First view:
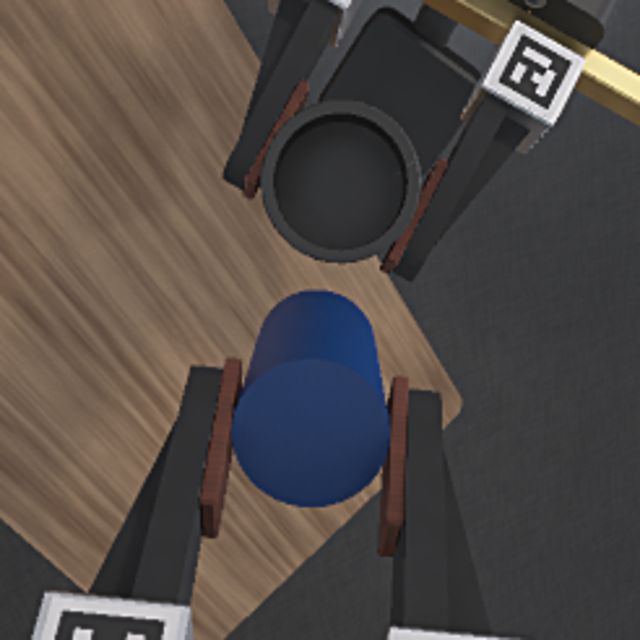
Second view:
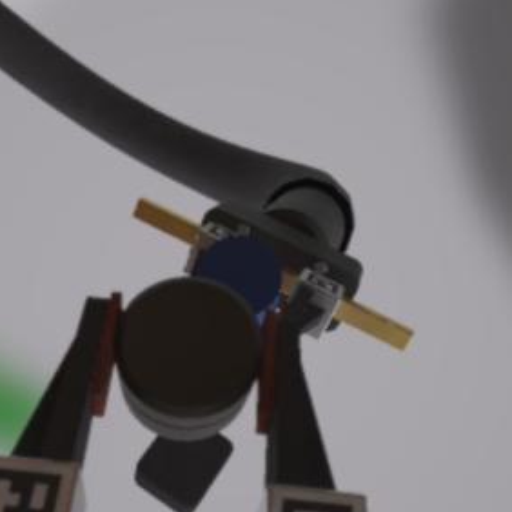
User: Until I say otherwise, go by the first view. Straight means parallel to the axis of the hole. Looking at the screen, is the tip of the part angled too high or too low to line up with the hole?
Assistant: Too high

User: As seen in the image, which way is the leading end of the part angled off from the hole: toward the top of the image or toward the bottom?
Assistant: top

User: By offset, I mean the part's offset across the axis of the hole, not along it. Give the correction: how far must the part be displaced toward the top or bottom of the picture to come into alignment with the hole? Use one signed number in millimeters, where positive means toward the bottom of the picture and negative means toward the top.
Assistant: -31.1 mm

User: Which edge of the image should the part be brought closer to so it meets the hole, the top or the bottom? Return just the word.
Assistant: top

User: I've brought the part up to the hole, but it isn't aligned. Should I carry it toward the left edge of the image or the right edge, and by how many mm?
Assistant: The right edge, 4.6 mm

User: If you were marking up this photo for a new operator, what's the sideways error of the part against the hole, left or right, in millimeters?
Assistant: Left, 4.6 mm
